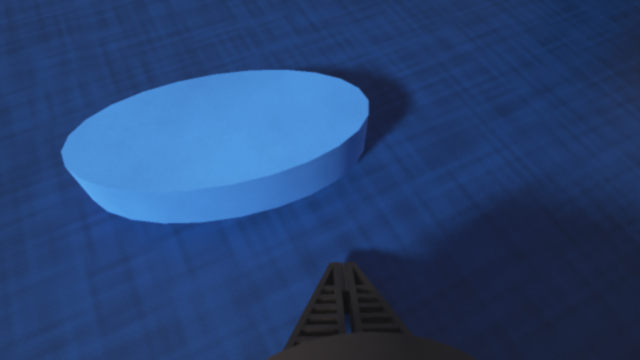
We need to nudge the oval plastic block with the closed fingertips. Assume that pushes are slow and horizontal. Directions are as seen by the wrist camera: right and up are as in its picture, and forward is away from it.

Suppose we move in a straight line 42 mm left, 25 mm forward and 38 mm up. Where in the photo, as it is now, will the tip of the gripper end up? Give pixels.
[244, 174]

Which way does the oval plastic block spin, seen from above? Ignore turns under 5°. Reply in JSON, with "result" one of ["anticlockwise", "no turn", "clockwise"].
{"result": "no turn"}
